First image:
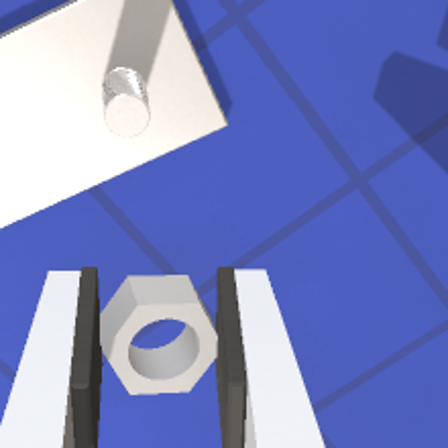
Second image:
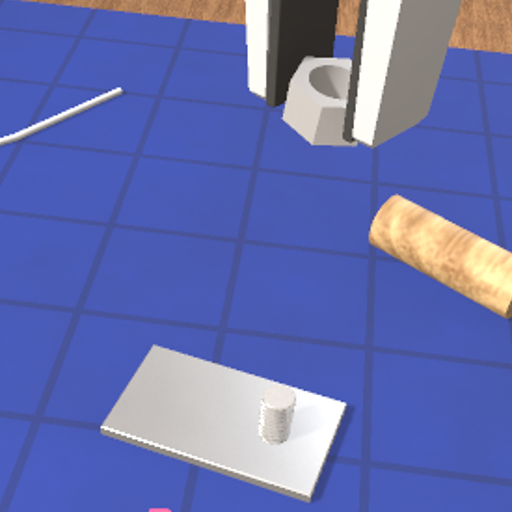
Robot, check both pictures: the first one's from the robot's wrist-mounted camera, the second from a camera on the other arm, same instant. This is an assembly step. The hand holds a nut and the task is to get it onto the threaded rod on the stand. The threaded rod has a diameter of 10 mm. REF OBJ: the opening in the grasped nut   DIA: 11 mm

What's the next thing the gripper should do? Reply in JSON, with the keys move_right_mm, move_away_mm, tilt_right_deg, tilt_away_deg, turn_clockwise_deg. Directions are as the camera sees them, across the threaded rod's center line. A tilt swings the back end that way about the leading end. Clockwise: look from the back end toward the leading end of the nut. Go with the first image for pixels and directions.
{"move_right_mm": -0.5, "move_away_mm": 1.1, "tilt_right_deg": -8, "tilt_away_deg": -1, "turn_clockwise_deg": 0}
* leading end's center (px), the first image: (153, 319)
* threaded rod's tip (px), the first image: (127, 116)
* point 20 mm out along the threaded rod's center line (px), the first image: (131, 157)
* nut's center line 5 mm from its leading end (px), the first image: (159, 337)
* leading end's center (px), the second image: (325, 121)
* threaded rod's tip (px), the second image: (279, 396)
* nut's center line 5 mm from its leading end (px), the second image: (331, 98)
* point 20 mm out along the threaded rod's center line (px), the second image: (286, 344)
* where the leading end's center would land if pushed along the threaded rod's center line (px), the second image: (283, 395)
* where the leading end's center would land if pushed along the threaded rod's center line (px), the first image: (128, 111)
